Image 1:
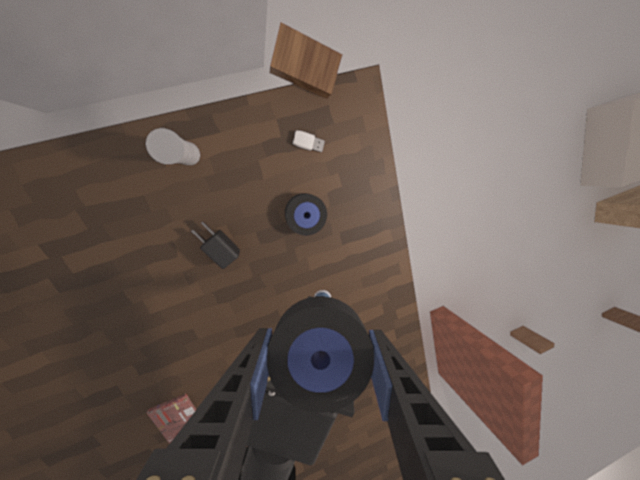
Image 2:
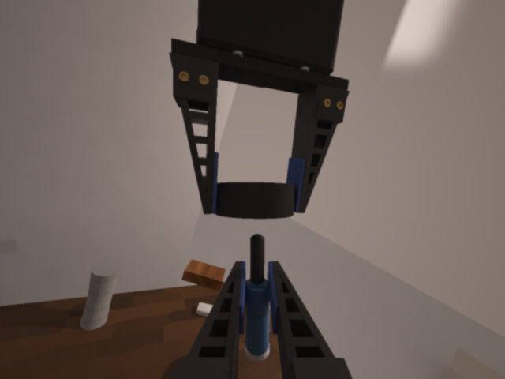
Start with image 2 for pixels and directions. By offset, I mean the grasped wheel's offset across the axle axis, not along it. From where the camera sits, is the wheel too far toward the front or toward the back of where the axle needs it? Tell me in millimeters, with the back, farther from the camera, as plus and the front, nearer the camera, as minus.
+7.6 mm

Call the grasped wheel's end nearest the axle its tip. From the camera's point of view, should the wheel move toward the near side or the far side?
Toward the near side.

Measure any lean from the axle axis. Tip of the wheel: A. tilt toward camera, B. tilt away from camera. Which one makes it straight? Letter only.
B

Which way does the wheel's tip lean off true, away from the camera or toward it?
Toward

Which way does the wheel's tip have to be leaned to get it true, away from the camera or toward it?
Away

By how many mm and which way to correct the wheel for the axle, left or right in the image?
2.0 mm right

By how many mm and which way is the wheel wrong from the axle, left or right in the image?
2.0 mm left
